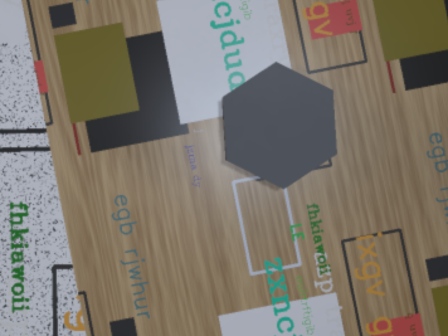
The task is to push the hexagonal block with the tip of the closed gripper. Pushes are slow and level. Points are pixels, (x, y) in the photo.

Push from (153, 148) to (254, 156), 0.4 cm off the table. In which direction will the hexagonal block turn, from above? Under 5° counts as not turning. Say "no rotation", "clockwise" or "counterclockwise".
counterclockwise
